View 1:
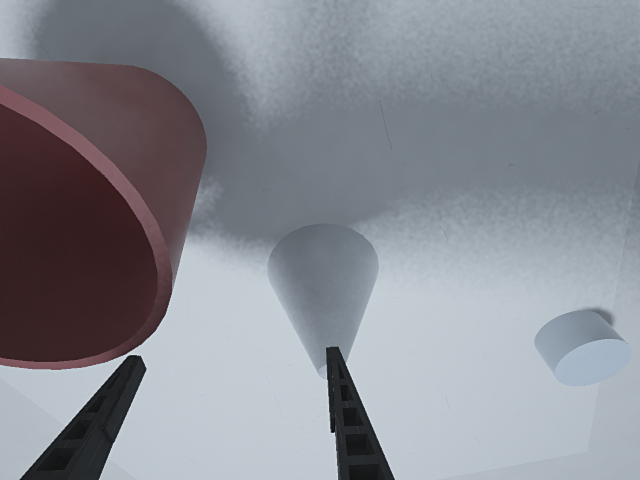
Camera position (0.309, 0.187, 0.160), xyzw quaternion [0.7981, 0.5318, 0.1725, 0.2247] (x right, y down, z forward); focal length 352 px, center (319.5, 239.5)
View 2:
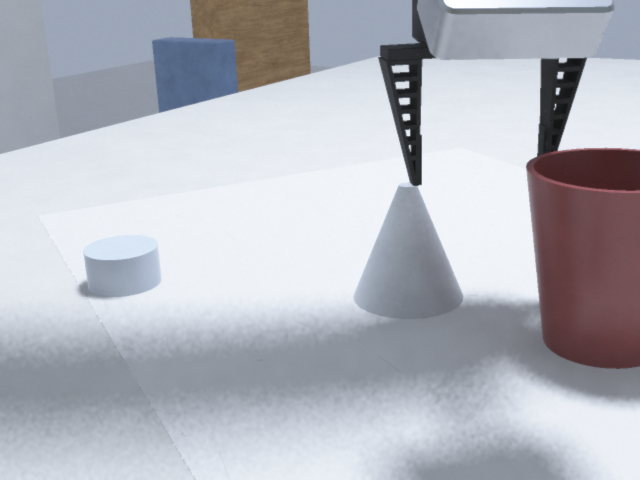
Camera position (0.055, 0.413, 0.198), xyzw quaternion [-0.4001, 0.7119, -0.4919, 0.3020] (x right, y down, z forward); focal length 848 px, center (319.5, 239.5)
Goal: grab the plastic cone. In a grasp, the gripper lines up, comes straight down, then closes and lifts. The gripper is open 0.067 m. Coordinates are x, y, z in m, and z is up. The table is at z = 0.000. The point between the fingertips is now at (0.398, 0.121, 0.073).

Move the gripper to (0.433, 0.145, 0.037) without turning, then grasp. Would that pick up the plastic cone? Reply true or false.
true

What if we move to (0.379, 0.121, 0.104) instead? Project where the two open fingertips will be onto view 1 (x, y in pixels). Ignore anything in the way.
(54, 414) and (305, 403)
